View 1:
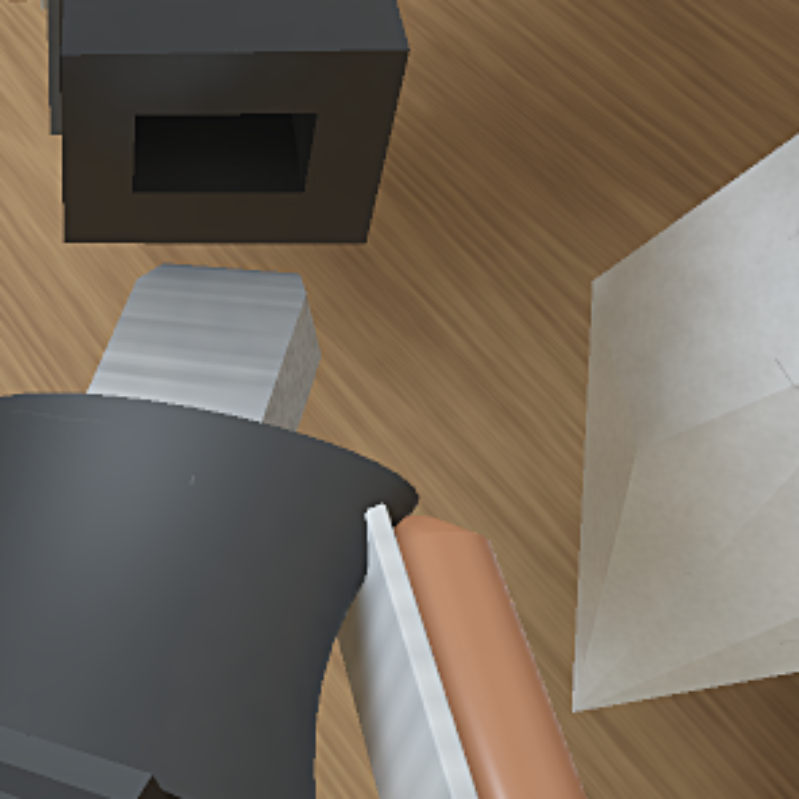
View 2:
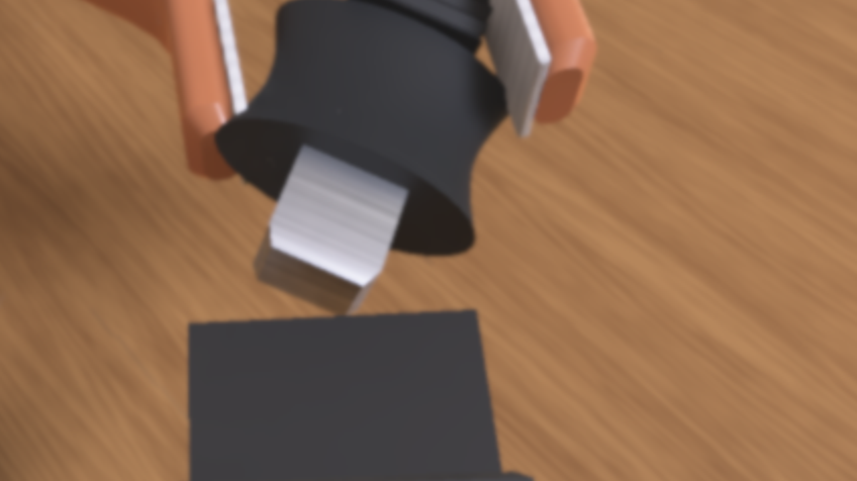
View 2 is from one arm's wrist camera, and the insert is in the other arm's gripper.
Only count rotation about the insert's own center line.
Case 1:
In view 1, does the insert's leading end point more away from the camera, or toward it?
Away

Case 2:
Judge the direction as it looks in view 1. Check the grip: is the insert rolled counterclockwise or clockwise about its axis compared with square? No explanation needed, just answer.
Counterclockwise

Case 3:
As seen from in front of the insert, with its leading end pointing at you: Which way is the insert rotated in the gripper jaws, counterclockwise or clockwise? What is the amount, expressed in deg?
Clockwise, 20.7 degrees
